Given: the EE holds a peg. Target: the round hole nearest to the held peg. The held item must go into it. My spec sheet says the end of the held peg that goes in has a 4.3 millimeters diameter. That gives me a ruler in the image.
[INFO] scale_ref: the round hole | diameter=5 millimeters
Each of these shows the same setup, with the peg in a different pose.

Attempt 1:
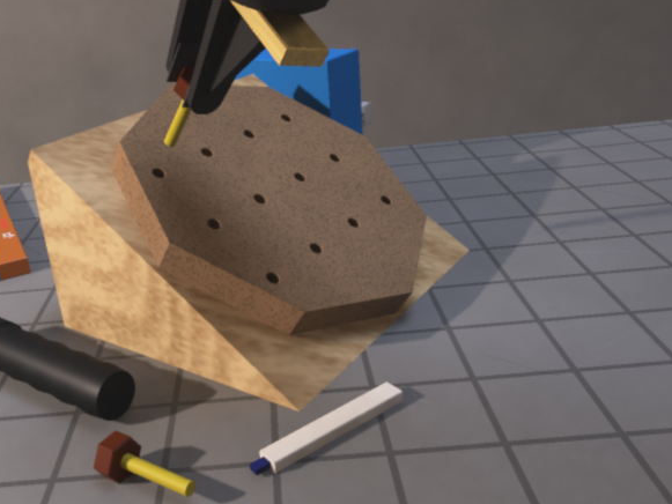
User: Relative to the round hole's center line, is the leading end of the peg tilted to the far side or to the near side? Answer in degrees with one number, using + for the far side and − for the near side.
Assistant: 5
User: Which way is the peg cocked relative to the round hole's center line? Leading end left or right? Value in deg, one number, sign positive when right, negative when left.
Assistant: -3
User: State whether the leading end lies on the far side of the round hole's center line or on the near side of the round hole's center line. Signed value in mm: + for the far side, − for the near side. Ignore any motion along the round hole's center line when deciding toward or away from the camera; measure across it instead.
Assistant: 4.0
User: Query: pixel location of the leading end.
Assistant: [169, 142]
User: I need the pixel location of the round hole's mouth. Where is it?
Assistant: [158, 172]

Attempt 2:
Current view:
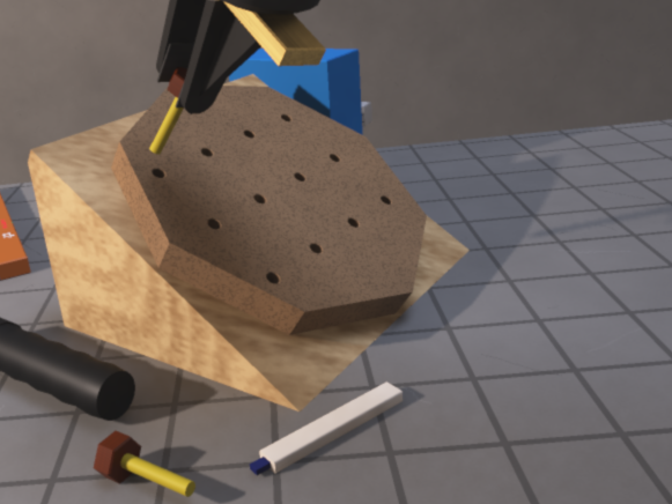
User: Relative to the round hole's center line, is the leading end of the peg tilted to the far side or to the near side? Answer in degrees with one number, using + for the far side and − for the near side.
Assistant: -10
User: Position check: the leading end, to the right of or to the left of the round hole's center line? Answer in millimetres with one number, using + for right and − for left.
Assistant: -4.0
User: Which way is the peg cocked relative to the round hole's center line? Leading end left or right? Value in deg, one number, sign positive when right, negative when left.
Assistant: -6
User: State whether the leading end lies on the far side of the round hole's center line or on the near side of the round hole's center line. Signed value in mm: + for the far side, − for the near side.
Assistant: -1.7
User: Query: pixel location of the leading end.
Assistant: [155, 150]
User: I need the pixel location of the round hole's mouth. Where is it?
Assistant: [158, 172]

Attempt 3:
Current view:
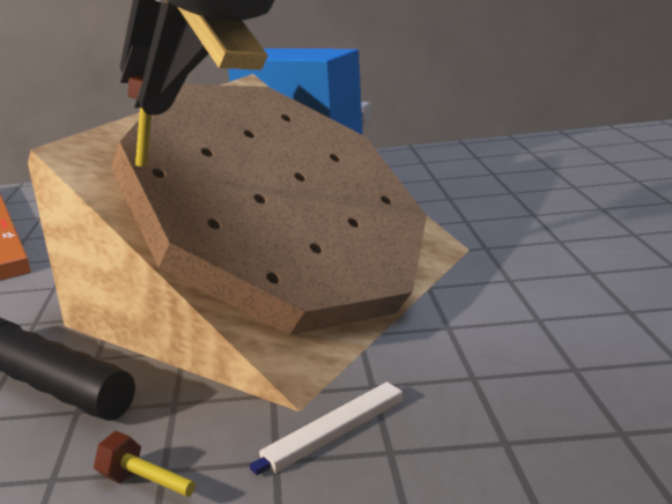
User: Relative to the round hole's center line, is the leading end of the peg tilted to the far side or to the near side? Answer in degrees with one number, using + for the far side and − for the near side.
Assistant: -24
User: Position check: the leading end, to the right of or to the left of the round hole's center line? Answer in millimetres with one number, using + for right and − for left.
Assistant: -6.9
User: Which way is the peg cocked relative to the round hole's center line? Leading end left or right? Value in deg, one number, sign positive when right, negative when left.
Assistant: 15
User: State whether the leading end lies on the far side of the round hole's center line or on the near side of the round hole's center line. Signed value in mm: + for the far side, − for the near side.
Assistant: -3.4
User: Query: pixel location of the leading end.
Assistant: [141, 165]
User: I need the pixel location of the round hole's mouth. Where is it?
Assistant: [158, 172]

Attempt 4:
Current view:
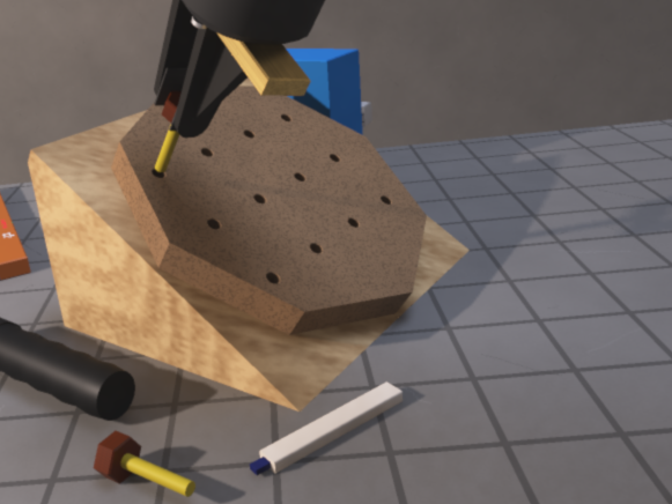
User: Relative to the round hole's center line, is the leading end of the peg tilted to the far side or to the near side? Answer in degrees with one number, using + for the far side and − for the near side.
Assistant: 0
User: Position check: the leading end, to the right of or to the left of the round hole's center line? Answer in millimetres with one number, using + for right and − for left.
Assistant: 0.0
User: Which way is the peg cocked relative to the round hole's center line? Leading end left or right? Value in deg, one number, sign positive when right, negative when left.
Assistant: 0
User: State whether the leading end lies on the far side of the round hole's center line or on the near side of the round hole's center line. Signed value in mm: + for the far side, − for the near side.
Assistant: 0.0
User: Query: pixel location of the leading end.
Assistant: [160, 168]
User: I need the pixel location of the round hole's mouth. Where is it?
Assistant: [158, 172]

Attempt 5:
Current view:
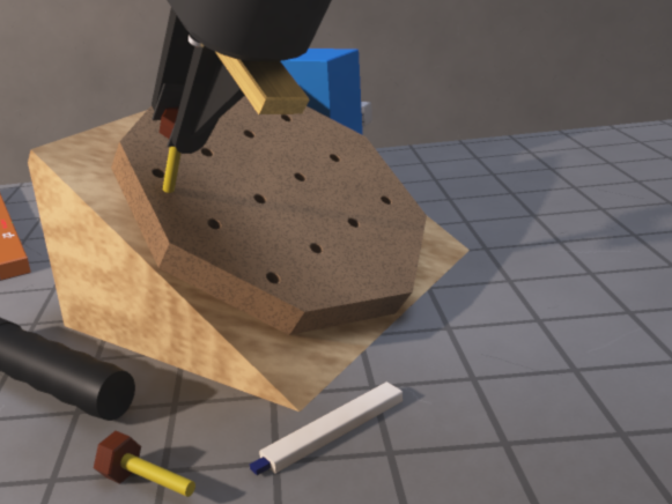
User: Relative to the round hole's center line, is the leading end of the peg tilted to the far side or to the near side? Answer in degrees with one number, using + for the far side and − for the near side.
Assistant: -3
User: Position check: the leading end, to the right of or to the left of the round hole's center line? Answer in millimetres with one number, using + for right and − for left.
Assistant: 5.5
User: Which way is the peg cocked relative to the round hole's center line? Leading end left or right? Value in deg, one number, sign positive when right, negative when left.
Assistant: 9
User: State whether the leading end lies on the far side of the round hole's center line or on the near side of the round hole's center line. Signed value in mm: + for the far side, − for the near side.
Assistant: -7.4
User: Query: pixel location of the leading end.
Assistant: [168, 189]
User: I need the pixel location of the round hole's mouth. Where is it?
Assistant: [158, 172]

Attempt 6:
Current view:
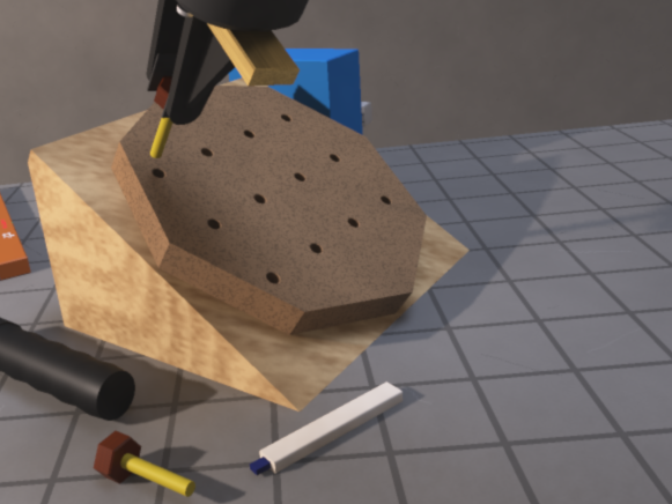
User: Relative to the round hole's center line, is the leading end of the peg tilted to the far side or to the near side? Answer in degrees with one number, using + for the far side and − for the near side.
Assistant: 3
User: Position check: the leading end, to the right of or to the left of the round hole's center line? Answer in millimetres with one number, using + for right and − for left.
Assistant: -3.4
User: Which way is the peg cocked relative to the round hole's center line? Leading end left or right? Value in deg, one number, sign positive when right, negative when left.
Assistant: 1
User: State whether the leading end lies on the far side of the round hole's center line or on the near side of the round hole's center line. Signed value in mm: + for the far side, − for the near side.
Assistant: 0.2
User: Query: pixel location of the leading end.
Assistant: [155, 154]
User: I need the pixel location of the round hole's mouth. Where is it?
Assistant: [158, 172]

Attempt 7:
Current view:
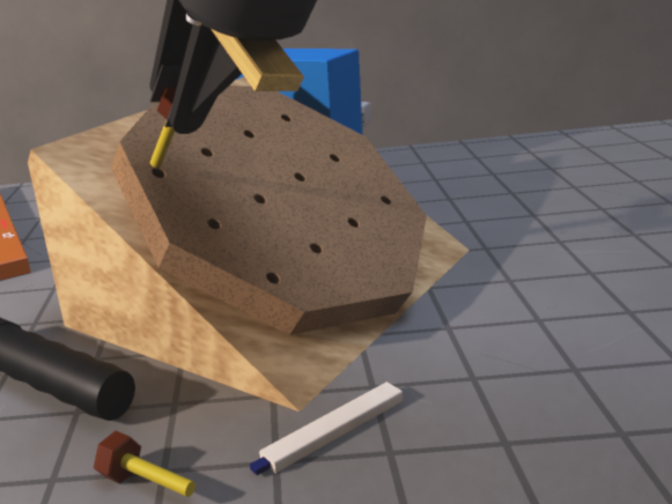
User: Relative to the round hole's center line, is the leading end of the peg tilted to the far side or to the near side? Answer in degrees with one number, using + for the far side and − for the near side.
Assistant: 1
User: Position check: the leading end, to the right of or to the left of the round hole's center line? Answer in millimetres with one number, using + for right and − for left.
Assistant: -2.3
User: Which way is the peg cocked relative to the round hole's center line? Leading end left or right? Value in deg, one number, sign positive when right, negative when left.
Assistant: -1
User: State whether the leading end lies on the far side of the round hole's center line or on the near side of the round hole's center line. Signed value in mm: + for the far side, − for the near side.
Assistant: 2.4
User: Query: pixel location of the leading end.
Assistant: [155, 163]
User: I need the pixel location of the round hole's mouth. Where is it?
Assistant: [158, 172]

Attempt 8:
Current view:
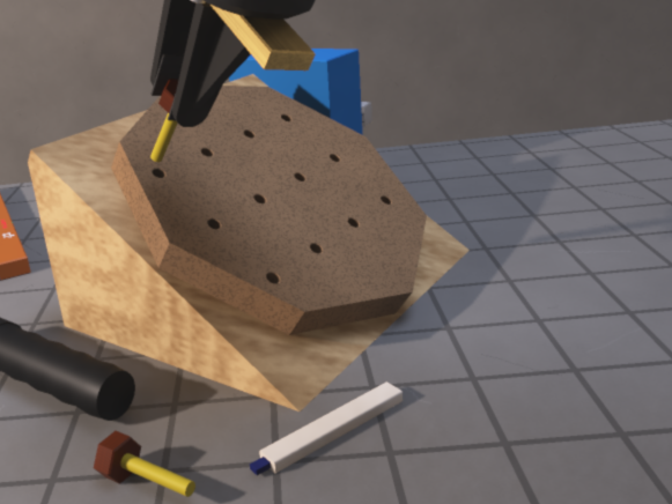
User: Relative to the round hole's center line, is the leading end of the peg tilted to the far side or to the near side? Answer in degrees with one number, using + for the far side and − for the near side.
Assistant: 3
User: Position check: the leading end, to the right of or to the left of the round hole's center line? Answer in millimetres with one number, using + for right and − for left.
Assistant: -2.7
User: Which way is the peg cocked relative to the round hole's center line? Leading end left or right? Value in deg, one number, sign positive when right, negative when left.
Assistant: -2
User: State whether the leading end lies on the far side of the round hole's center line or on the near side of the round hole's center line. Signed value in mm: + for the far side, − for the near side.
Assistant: -5.4
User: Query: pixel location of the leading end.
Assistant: [156, 157]
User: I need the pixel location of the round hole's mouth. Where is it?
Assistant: [158, 172]
